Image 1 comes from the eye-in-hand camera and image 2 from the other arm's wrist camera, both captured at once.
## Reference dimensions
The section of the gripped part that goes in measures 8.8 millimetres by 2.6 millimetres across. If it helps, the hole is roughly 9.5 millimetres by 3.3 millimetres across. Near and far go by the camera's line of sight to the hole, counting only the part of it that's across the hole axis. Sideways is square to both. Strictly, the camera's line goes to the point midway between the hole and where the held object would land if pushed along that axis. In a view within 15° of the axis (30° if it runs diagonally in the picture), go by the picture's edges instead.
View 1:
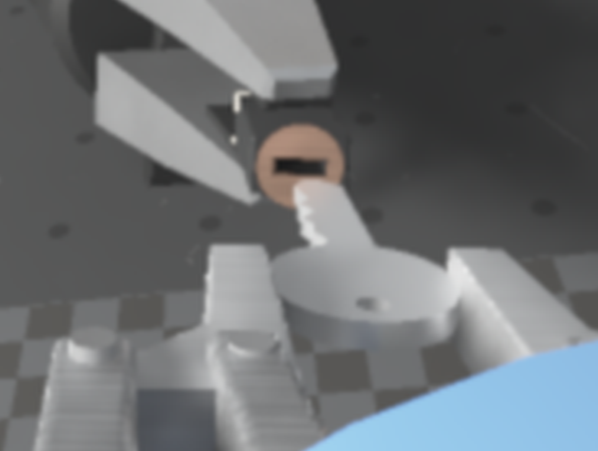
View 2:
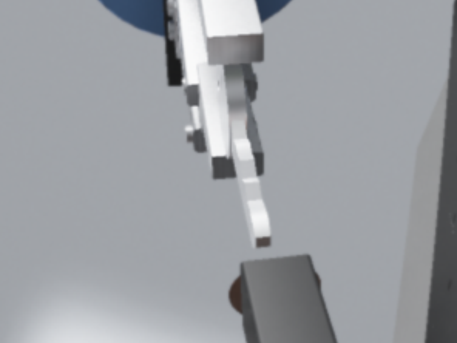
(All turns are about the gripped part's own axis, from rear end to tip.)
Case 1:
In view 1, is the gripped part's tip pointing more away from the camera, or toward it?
away
